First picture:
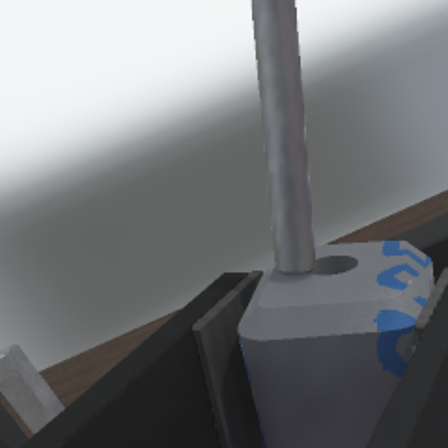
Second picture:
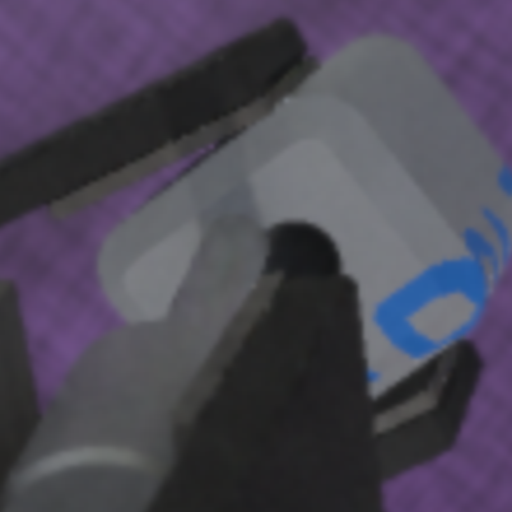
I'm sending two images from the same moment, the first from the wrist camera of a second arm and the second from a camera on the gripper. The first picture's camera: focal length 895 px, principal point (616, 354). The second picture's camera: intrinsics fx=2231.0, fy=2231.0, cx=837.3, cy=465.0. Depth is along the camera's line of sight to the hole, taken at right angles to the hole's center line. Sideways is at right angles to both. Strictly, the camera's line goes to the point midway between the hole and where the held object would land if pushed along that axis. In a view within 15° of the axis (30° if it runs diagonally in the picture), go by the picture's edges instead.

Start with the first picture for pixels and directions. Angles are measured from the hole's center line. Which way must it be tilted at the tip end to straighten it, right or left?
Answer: right
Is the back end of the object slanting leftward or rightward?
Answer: It slants rightward.
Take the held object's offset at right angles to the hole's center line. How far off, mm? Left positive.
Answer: 4 mm
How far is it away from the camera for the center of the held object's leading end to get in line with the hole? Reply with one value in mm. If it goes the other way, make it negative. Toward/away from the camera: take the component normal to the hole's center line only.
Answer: 2
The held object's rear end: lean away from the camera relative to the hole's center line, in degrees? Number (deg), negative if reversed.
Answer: 6
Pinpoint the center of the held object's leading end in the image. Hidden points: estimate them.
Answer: (296, 272)
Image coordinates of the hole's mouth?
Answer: (331, 265)
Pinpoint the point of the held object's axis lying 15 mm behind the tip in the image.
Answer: (284, 129)
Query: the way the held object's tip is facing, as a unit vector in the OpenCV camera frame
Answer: [-0.04, 0.94, 0.35]
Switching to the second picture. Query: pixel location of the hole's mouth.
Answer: (297, 262)
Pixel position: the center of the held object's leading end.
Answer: (236, 242)
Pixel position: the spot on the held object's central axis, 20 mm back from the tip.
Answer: (201, 327)
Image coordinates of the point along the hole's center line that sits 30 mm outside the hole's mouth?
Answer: (172, 413)
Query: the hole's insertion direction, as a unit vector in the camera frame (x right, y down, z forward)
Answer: [-0.01, -0.35, 0.94]
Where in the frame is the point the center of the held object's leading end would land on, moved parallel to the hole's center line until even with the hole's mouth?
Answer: (237, 241)
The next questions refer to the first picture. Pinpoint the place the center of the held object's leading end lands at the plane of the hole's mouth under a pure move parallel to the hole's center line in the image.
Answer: (297, 275)
